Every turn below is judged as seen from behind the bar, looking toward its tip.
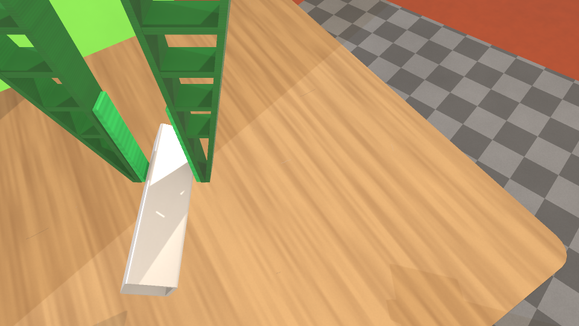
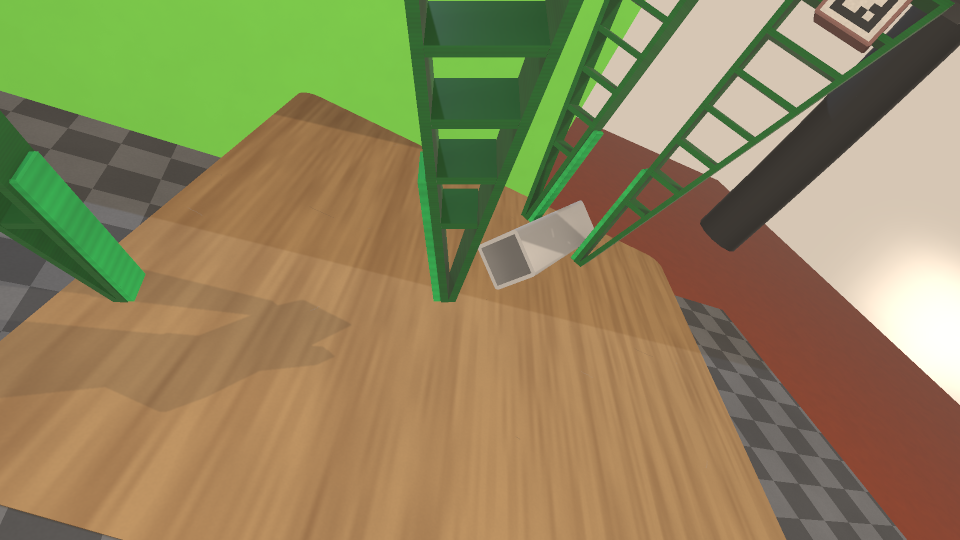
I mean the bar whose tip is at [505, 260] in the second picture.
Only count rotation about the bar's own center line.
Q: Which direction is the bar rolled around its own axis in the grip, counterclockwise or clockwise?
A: counterclockwise
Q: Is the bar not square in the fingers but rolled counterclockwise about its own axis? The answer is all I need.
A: yes
